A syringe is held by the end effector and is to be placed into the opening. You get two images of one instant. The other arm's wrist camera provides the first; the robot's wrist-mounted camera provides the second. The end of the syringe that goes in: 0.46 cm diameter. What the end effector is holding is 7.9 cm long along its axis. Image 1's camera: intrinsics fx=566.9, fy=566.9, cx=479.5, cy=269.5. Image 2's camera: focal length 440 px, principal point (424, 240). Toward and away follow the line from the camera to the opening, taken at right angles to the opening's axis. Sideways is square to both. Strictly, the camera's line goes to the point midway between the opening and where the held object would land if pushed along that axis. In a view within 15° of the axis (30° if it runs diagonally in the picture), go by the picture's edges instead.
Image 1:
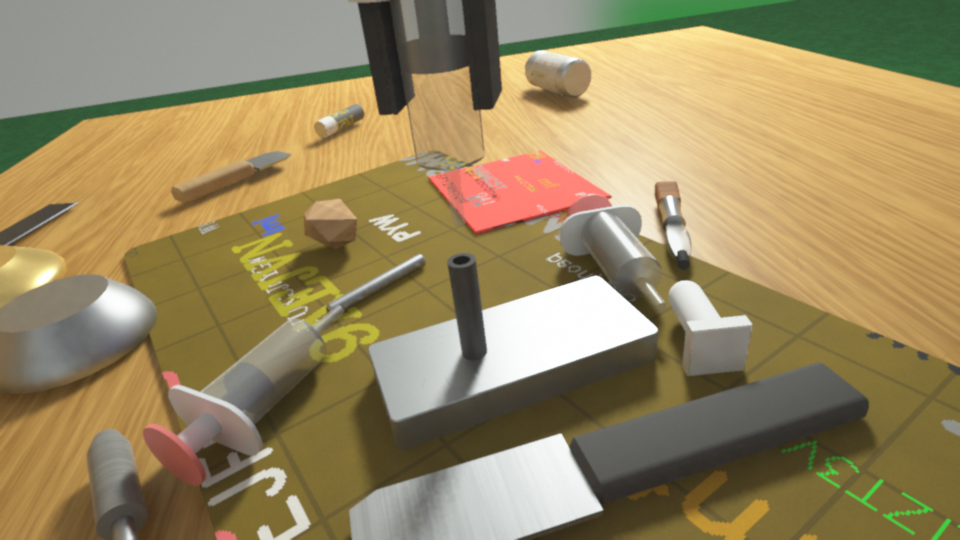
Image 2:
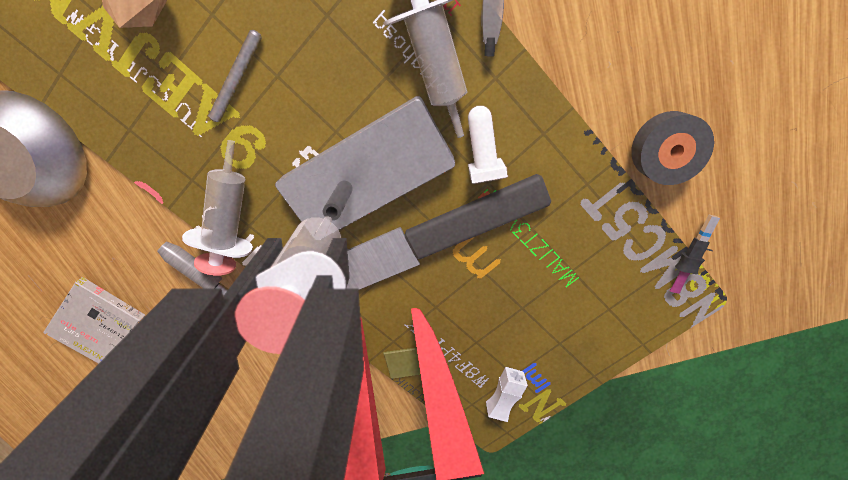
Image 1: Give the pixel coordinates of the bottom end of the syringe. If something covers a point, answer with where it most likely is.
(459, 223)
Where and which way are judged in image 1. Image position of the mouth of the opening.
(461, 260)
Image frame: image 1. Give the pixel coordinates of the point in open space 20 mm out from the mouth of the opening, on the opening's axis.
(452, 200)
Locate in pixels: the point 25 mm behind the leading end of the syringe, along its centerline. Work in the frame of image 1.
(448, 142)
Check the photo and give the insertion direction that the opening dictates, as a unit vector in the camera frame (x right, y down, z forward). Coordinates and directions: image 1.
[0.11, 0.85, 0.51]
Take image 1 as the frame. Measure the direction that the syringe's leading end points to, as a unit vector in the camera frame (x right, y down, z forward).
[0.10, 0.85, 0.52]
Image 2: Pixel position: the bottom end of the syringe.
(327, 219)
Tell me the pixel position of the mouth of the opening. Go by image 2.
(331, 212)
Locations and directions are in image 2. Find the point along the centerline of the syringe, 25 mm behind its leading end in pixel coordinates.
(315, 243)
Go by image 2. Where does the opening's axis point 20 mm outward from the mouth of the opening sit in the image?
(322, 228)
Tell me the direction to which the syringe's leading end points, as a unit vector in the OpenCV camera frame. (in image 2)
[0.00, -0.43, 0.90]
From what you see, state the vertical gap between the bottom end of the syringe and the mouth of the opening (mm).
12.2
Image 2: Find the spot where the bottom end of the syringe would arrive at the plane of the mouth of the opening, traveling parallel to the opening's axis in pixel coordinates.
(333, 210)
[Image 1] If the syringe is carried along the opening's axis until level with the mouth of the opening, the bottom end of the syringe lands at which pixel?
(464, 258)
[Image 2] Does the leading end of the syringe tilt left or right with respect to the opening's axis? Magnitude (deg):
0 degrees
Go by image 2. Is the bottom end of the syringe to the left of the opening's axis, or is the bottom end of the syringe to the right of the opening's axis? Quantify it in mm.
0.1 mm right
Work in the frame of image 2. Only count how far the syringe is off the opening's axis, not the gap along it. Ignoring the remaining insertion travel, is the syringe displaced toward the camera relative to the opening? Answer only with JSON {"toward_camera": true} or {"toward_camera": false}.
{"toward_camera": true}
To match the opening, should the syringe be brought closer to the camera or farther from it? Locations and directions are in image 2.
Farther
